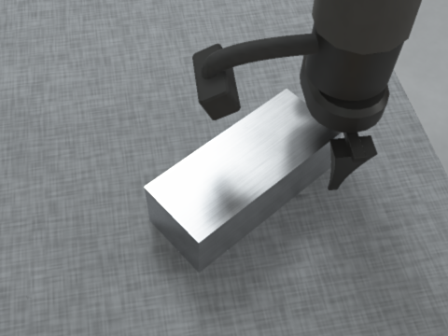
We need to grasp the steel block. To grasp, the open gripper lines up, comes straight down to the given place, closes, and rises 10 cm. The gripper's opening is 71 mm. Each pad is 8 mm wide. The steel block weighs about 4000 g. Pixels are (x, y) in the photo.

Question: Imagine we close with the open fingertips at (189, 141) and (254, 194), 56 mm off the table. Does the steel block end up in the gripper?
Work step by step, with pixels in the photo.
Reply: Way in: clear.
Between the pads: nothing. They close 4 mm short of it.
Answer: No
